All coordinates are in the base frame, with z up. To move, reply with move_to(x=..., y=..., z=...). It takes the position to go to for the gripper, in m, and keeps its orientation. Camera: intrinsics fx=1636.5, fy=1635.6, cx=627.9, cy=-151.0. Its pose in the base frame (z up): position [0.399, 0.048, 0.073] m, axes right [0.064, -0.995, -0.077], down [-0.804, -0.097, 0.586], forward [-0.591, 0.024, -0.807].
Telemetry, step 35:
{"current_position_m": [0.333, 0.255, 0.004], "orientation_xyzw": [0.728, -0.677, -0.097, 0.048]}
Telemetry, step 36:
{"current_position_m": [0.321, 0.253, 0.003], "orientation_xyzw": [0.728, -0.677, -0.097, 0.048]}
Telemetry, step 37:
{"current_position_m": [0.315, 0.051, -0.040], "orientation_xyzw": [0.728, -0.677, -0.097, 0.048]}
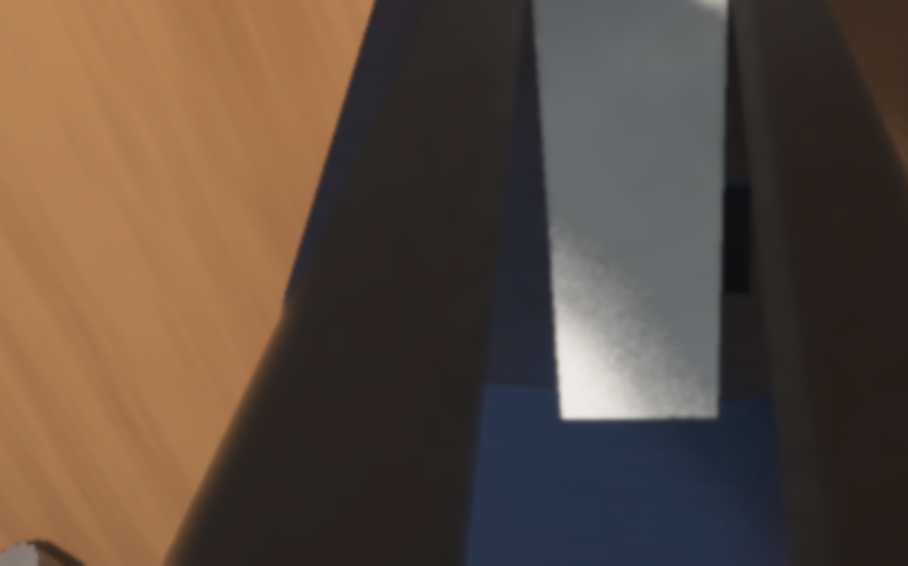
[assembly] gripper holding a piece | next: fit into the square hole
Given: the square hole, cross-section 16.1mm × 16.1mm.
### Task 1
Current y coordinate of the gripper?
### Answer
0.051 m
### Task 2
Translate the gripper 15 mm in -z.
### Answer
move_to(x=0.315, y=0.051, z=-0.055)
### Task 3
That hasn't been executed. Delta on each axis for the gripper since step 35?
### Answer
[-0.018, -0.204, -0.044]
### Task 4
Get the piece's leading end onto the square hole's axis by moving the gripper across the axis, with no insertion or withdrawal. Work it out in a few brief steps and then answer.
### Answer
Now at [0.315, 0.051, -0.040]
Move by [0.000, -0.004, -0.017]
x: 0.315 + 0.000 = 0.315
y: 0.051 - 0.004 = 0.047
z: -0.040 - 0.017 = -0.057
Answer: move_to(x=0.315, y=0.047, z=-0.057)
